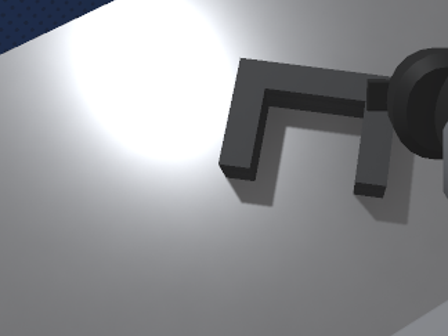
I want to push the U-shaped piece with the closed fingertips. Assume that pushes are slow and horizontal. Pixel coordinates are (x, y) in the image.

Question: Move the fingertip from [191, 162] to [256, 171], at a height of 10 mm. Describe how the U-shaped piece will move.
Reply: It slides, and turns counterclockwise by about 15° (seen from above).
